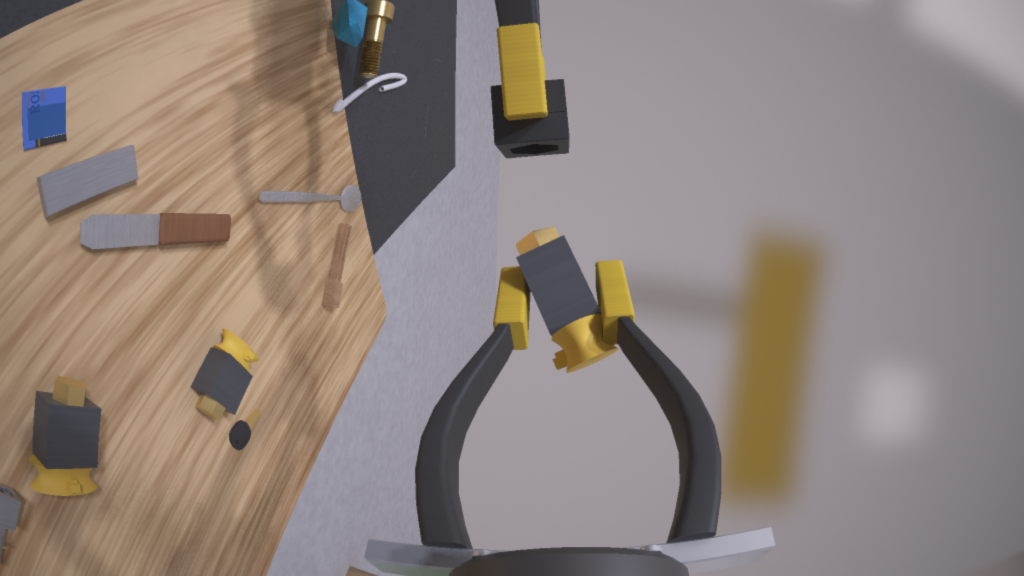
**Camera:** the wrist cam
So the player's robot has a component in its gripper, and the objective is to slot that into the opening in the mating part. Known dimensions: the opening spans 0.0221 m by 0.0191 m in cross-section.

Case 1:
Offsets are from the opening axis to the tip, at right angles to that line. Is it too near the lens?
No

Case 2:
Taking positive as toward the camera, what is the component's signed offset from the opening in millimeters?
-9.1 mm

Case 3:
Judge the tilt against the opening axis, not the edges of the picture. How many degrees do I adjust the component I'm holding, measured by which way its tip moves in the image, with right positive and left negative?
20°

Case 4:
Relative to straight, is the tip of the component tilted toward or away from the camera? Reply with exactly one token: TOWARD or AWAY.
AWAY

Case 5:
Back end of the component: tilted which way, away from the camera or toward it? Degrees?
Toward the camera, 22°

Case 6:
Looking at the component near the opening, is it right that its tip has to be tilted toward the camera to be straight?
Yes

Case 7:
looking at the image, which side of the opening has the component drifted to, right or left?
left

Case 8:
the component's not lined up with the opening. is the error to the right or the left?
to the left

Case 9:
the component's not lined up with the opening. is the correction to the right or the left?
to the right
